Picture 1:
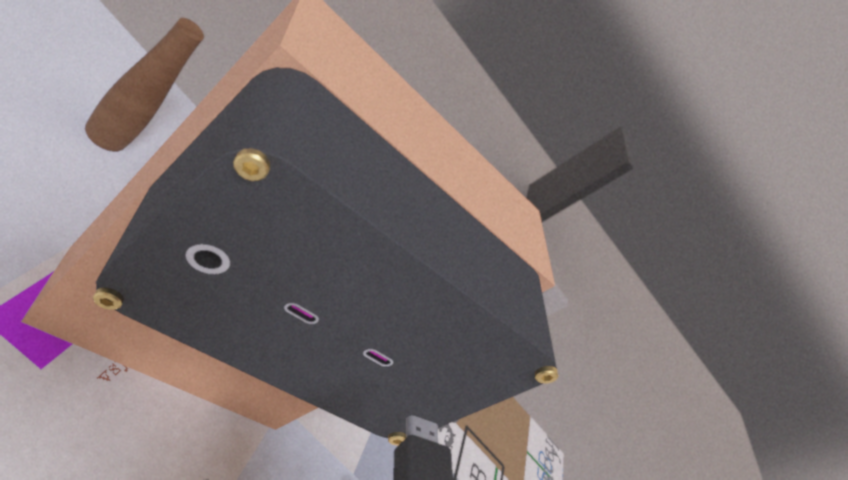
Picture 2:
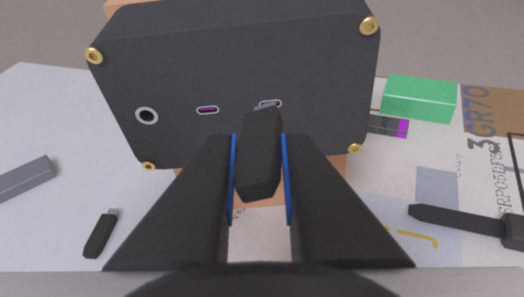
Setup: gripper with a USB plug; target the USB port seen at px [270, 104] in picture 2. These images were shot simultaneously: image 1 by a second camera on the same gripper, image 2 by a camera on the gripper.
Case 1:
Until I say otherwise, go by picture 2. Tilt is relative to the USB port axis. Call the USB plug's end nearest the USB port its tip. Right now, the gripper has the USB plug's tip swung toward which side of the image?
Right
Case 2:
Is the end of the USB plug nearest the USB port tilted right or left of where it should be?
right
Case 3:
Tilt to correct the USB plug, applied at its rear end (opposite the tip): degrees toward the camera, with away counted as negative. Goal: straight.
-5.4°
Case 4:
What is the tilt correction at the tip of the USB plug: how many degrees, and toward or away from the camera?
5.4° toward the camera
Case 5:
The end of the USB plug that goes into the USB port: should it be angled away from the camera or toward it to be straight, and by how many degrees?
Toward the camera, 5.4°
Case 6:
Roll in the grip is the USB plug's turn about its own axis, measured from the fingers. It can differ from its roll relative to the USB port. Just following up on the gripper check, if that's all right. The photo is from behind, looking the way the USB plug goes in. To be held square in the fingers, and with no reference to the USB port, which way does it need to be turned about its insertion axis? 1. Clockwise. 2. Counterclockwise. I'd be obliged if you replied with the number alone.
1
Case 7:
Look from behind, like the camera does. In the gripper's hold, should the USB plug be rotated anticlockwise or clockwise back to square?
It should be rotated clockwise by 21.4 degrees.
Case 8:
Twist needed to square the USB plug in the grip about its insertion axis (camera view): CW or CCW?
CW
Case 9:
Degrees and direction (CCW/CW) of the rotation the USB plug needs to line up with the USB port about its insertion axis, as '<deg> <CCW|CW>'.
15.5 CW
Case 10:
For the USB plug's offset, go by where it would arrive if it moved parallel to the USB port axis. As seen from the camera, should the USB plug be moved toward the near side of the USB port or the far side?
far
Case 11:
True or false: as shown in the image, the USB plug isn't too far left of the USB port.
False
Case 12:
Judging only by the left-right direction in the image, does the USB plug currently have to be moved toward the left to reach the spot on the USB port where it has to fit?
No
